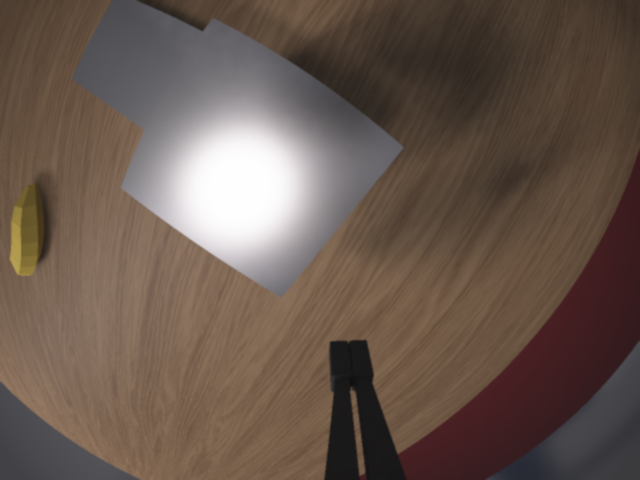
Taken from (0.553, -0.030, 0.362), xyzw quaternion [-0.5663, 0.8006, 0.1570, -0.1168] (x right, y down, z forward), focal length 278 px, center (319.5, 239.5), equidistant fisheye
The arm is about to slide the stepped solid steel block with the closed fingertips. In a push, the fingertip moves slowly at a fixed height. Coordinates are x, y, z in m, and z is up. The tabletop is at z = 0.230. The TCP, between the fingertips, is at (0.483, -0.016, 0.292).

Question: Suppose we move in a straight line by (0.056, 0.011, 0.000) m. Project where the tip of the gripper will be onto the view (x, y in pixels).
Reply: (250, 214)

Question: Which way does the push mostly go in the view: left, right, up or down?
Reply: up

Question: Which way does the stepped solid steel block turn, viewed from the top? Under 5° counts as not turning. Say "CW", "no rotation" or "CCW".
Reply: no rotation
